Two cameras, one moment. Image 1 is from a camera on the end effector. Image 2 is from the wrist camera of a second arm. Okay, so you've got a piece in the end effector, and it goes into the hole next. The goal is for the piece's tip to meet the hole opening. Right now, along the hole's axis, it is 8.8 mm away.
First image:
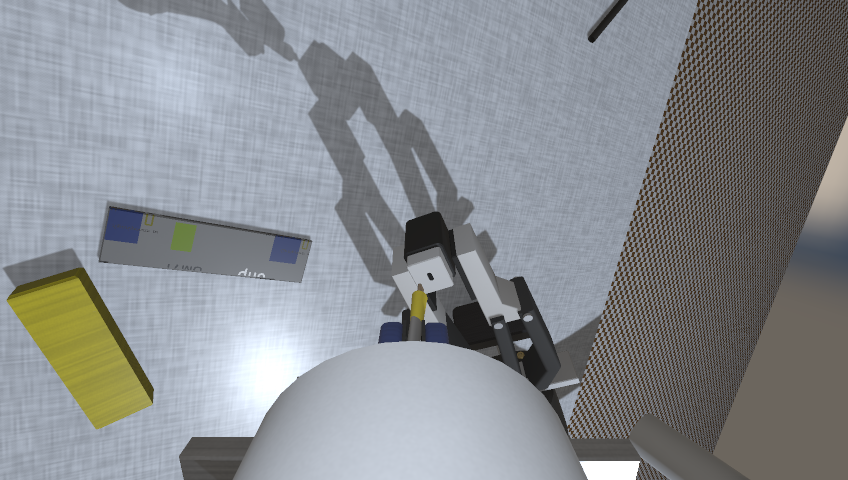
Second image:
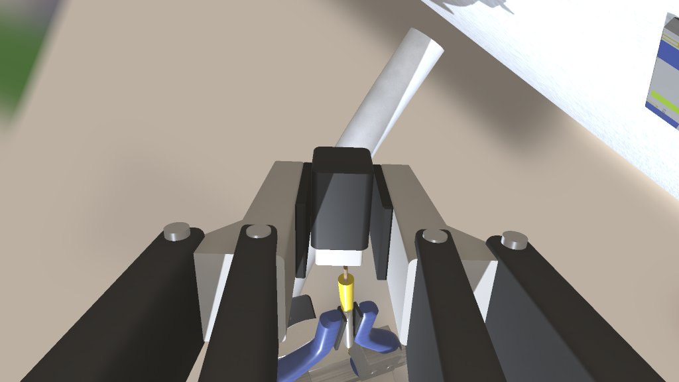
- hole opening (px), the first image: (430, 276)
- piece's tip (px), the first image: (421, 286)
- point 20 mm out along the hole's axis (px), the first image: (431, 312)
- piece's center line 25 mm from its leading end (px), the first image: (414, 336)
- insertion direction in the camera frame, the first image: [0.00, -0.57, 0.82]
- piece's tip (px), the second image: (345, 266)
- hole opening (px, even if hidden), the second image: (338, 250)
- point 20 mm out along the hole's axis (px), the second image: (336, 298)
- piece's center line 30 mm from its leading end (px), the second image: (348, 328)
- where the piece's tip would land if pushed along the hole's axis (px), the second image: (346, 244)
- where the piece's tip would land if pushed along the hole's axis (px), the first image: (421, 272)

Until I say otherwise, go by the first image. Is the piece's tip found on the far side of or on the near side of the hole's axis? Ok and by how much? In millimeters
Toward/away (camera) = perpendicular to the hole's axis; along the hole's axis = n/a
near side, 2 mm

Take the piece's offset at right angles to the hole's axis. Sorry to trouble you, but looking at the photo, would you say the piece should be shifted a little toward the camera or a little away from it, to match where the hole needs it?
away

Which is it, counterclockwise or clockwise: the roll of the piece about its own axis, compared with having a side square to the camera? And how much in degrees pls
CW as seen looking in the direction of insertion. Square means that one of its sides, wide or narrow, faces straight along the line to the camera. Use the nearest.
Can't tell exactly from this view: somewhere between 18 degrees counterclockwise and 50 degrees counterclockwise. A closer look or another angle would help.

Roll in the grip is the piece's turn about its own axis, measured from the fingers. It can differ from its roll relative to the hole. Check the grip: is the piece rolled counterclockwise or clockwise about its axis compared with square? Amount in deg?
Unclear from this view: somewhere between 7 degrees counterclockwise and 37 degrees counterclockwise. I'd look again from closer, or from another side.

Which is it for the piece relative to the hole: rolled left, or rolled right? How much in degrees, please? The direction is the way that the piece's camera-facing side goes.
Unclear from this view: somewhere between 3 degrees left and 27 degrees right. I'd look again from closer, or from another side.

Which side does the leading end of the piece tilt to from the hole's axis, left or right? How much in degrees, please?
right, 5 degrees

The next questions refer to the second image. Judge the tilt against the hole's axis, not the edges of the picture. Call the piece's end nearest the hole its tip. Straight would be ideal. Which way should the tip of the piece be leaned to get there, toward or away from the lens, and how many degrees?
Away from the lens, 2°

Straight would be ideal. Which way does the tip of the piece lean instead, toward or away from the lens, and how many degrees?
Toward the lens, 2°

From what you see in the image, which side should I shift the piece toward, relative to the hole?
The left

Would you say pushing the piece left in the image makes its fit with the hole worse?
No

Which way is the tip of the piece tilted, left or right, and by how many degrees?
Left, 4 degrees

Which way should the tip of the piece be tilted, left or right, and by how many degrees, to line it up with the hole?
Right, 4 degrees
